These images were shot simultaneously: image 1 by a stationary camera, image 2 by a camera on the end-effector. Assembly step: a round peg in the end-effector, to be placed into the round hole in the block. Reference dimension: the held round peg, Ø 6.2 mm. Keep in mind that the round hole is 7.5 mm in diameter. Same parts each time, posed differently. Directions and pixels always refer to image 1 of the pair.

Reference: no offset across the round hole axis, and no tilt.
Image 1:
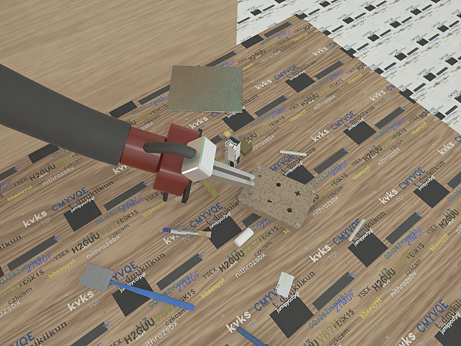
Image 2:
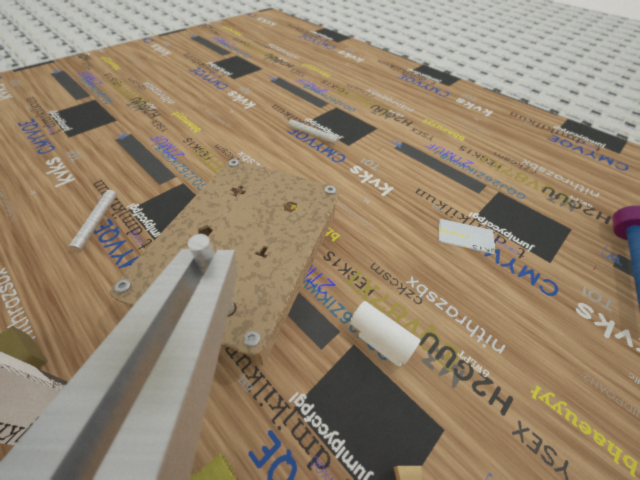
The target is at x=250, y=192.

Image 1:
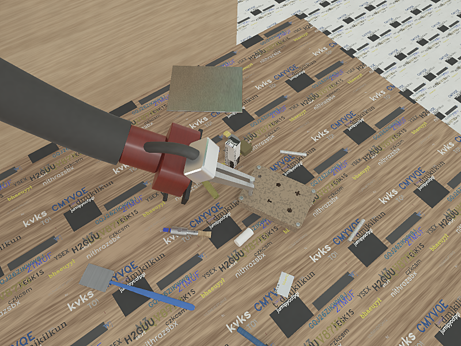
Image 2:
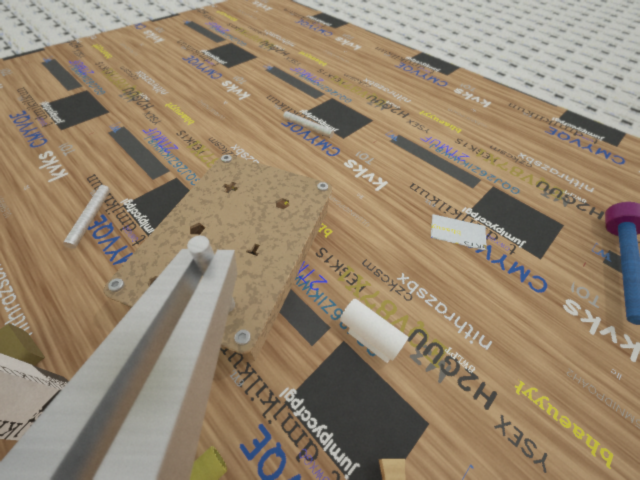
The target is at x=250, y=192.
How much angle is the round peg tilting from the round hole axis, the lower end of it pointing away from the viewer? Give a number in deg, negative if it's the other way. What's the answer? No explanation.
0.0

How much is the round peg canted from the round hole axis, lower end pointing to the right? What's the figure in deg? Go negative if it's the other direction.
0.0

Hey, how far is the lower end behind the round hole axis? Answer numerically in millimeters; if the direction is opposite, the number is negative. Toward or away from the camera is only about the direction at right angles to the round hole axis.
-4.3

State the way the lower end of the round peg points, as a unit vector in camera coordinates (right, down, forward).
[-0.01, 0.52, 0.86]

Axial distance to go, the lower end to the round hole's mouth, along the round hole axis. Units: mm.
2.4 mm

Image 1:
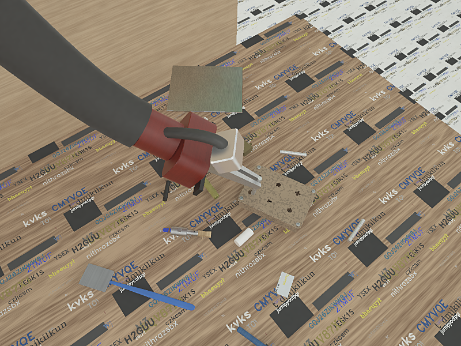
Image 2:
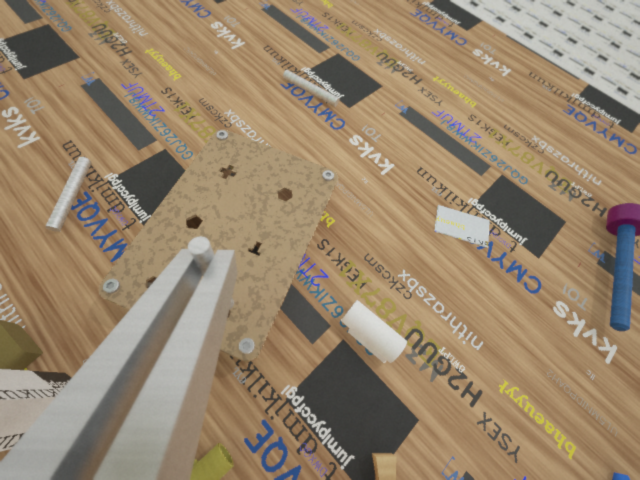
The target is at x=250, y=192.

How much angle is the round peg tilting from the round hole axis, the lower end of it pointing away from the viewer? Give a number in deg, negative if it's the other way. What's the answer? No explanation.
-2.6

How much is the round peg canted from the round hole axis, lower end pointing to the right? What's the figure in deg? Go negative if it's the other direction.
-9.5

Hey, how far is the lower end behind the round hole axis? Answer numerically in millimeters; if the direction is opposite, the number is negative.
-1.8

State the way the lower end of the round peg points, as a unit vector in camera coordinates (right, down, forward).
[-0.18, 0.53, 0.83]

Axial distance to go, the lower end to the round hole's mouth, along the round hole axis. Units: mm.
1.0 mm

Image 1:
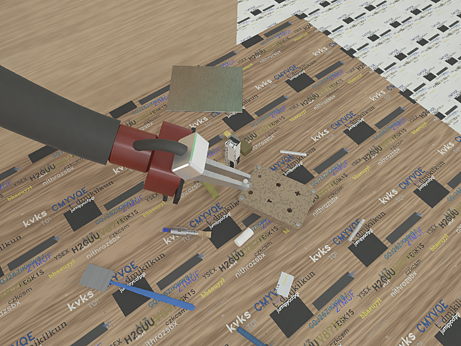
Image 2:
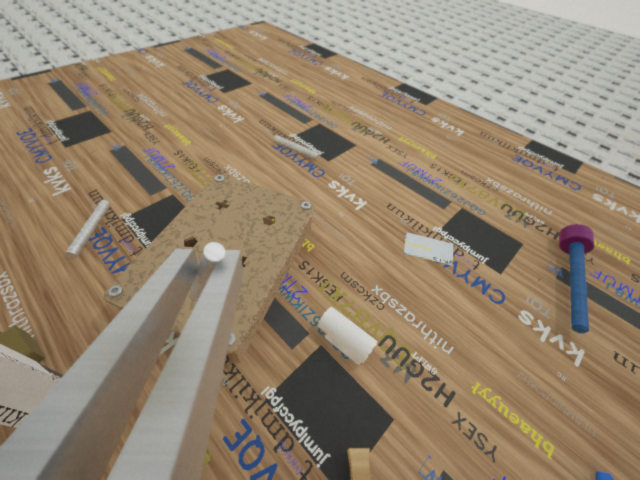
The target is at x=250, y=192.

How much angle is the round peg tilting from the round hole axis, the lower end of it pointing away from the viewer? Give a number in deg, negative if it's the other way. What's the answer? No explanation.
22.6

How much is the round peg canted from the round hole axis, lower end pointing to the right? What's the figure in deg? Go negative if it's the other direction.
8.7

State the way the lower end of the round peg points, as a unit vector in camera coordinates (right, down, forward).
[0.19, 0.17, 0.97]

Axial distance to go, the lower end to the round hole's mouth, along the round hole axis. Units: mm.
20.6 mm

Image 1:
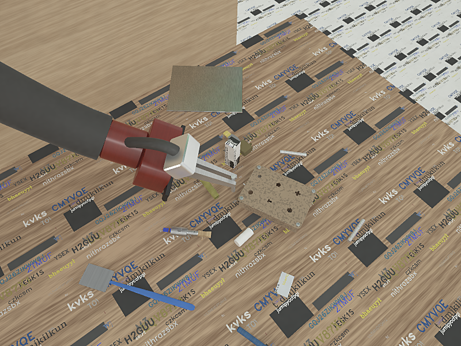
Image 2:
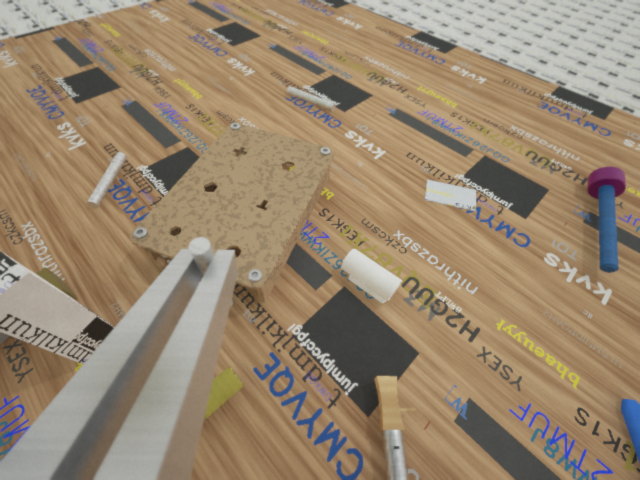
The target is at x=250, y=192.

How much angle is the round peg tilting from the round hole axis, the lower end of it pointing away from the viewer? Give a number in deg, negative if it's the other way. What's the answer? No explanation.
2.1

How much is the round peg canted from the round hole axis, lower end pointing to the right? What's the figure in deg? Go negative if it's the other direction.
0.6

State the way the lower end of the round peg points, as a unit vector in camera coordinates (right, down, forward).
[0.00, 0.49, 0.87]

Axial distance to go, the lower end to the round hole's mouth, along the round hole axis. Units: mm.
2.2 mm

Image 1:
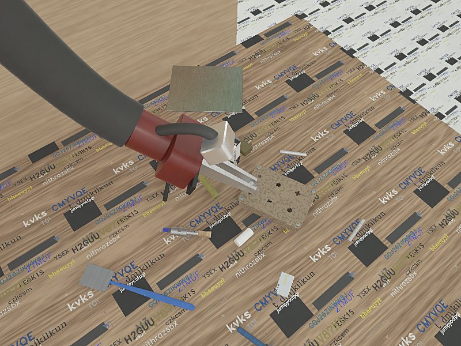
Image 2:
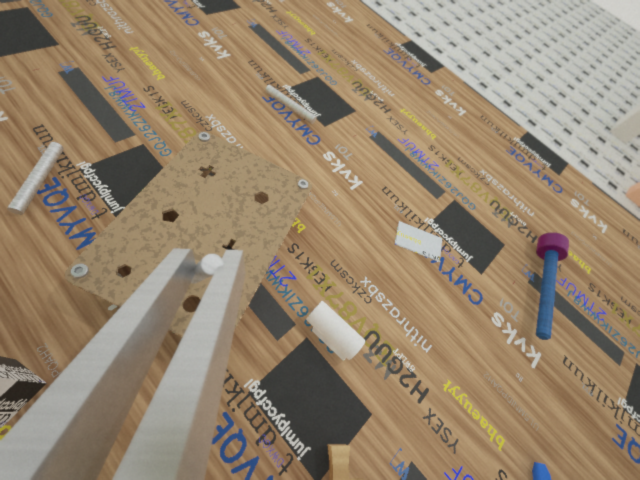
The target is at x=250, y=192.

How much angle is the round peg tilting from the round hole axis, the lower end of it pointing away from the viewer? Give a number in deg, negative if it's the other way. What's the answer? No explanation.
16.5

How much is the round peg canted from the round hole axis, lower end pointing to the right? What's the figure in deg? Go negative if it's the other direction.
13.3

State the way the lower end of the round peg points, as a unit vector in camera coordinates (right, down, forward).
[0.26, 0.28, 0.92]

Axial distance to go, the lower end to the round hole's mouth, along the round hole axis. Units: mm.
6.1 mm
